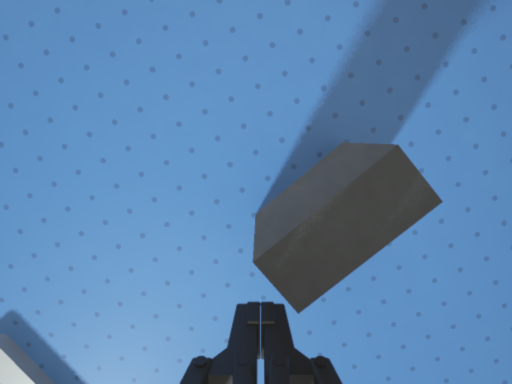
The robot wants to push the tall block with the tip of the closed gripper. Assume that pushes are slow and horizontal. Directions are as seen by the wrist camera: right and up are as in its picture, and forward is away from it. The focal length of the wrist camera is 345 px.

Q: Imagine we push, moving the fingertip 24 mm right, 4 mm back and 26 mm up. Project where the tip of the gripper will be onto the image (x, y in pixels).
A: (313, 266)

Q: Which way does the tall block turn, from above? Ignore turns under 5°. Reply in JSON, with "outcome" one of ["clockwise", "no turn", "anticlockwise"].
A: {"outcome": "anticlockwise"}
